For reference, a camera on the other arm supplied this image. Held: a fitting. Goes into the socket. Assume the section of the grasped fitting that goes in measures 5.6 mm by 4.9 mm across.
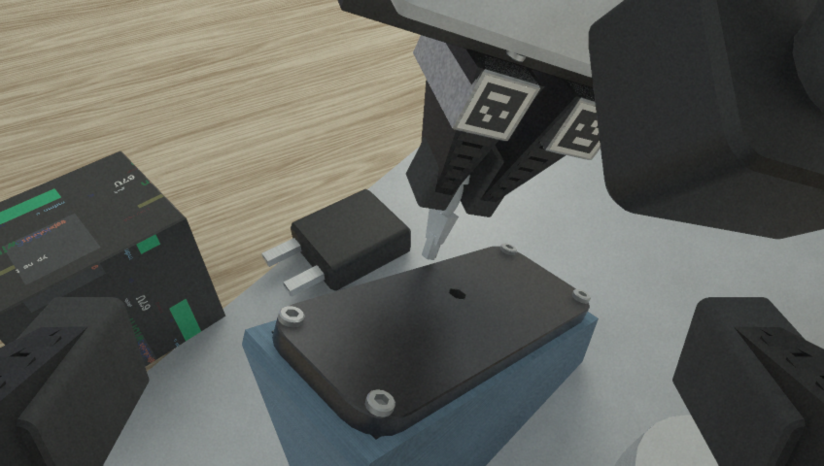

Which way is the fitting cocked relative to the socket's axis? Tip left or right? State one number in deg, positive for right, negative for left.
1

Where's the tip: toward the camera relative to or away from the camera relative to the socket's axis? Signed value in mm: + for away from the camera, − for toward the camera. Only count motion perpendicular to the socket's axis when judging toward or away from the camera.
14.3

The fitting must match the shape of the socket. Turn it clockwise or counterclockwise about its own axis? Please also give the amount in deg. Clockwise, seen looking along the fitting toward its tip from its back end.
Hard to tell from this view: probably between 1° clockwise and 27° counterclockwise. A closer look or another angle would help.
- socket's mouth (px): (457, 293)
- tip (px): (428, 256)
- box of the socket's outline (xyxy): [449, 288, 465, 298]
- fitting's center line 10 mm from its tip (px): (437, 231)
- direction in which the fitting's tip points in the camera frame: [-0.27, 0.86, 0.43]
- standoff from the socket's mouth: 1.7 mm
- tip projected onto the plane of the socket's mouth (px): (427, 260)
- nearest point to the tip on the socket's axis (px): (459, 289)
